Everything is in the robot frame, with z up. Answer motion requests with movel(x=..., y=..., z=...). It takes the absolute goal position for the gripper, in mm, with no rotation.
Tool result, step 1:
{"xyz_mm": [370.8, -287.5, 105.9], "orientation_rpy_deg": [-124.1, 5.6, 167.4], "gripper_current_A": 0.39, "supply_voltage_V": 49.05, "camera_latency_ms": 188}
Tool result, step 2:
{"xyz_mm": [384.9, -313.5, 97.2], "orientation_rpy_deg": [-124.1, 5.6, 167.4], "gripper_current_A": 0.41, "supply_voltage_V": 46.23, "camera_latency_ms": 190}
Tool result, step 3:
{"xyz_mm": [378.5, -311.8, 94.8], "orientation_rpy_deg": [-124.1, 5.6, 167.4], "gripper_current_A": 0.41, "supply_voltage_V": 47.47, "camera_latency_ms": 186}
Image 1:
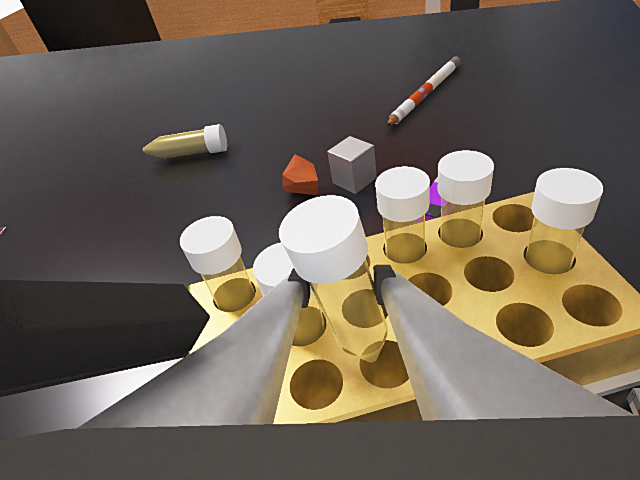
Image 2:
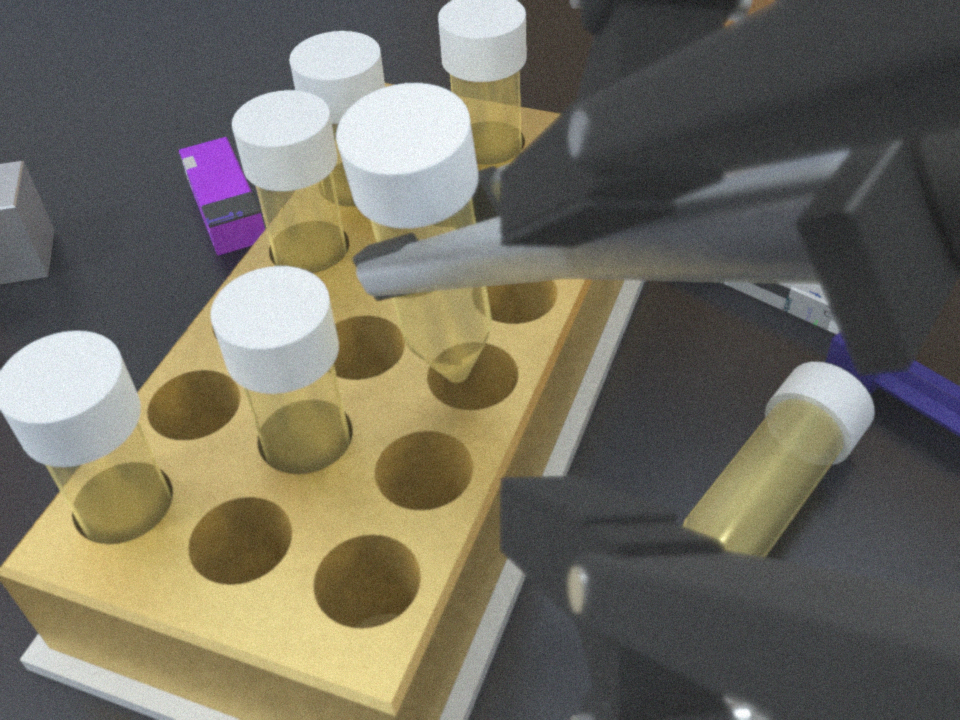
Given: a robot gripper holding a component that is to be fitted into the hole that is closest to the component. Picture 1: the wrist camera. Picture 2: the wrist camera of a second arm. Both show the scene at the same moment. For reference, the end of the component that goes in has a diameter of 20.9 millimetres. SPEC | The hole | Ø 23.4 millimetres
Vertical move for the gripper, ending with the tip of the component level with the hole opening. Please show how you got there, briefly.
Now at [378.5, -311.8, 94.8]
Move by [0.0, 0.0, -6.2]
x: 378.5 + 0.0 = 378.5
y: -311.8 + 0.0 = -311.8
z: 94.8 - 6.2 = 88.6
So: movel(x=378.5, y=-311.8, z=88.6)
